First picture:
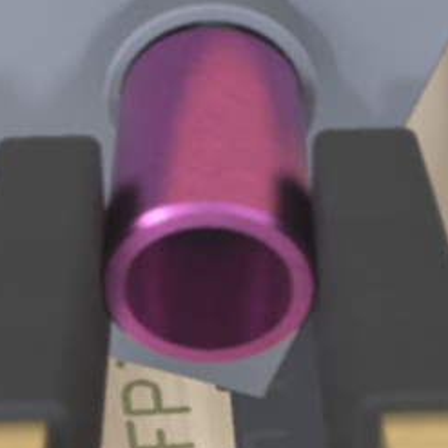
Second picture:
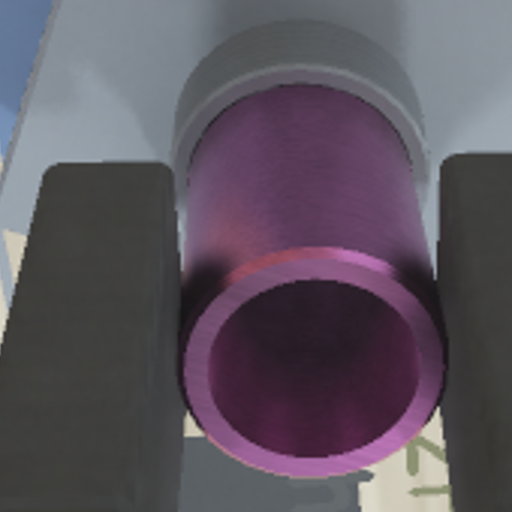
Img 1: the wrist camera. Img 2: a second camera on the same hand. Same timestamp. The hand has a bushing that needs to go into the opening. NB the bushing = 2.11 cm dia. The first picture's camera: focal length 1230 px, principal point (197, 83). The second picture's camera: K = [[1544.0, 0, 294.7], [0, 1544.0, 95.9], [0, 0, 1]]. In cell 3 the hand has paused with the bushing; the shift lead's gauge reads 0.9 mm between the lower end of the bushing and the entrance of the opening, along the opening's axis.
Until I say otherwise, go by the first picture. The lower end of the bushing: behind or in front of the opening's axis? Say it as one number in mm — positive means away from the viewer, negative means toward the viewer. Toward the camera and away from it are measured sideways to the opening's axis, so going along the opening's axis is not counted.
0.0
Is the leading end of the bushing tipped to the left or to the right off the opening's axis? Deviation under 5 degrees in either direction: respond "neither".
neither
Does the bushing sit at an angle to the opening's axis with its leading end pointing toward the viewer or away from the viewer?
Toward
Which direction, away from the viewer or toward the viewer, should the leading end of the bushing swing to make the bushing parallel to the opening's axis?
Away
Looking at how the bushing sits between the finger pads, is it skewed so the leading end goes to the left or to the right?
Right
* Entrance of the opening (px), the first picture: (211, 101)
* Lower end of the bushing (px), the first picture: (211, 106)
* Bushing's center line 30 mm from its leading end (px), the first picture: (208, 289)
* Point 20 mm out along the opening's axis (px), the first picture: (213, 203)
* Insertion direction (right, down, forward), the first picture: [0.00, -0.51, 0.86]
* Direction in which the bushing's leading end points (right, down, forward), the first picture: [0.02, -0.57, 0.82]
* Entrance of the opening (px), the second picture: (299, 182)
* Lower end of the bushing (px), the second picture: (300, 187)
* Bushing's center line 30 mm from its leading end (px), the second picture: (314, 370)
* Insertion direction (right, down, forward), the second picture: [-0.01, -0.48, 0.88]
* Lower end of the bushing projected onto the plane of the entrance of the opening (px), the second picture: (300, 182)
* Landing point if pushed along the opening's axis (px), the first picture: (211, 101)
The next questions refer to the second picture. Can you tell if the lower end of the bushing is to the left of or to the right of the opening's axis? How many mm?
0.0 mm
